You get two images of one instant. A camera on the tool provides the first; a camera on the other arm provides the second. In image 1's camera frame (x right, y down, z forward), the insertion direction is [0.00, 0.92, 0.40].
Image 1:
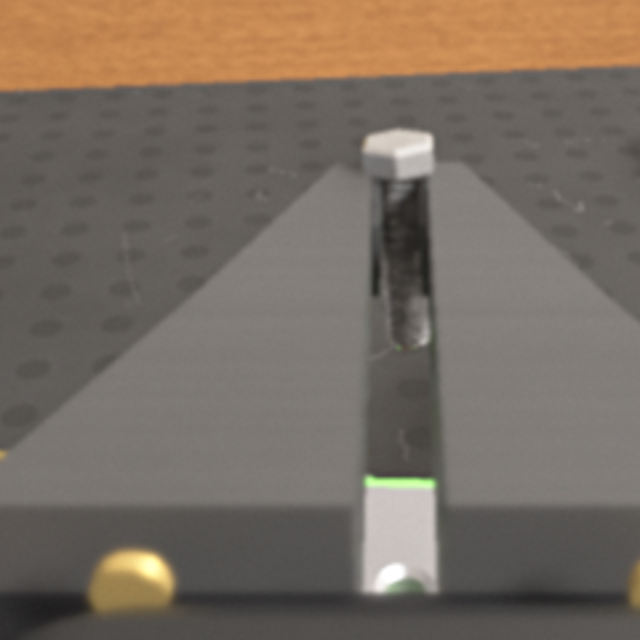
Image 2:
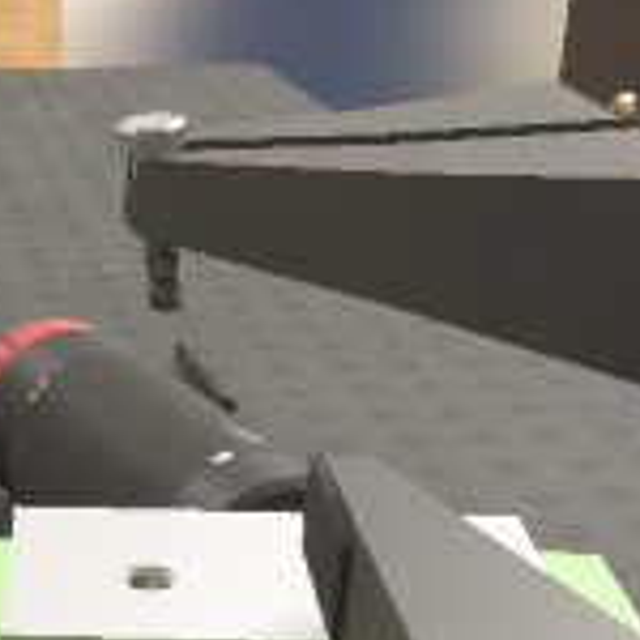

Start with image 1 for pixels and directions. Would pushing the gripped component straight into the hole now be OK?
Not yet. Swing the gripped component's rear end 3.0° right and 6.2° to the near side, pivoting on its tip. Shift the gripped component 0.1 cm to the far side. Then push it straight in.
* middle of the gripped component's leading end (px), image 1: (408, 339)
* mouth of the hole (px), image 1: (404, 587)
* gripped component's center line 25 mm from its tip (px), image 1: (397, 141)
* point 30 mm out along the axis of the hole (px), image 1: (405, 403)
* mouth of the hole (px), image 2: (149, 577)
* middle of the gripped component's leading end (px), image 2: (164, 307)
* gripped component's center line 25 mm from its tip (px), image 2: (150, 122)
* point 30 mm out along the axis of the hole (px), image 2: (156, 378)
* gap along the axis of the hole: 4.0 cm
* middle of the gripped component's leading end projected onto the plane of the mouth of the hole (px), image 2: (154, 576)
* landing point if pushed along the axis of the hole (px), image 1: (407, 592)
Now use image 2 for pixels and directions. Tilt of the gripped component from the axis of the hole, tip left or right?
right
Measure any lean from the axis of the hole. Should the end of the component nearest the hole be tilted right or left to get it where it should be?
left
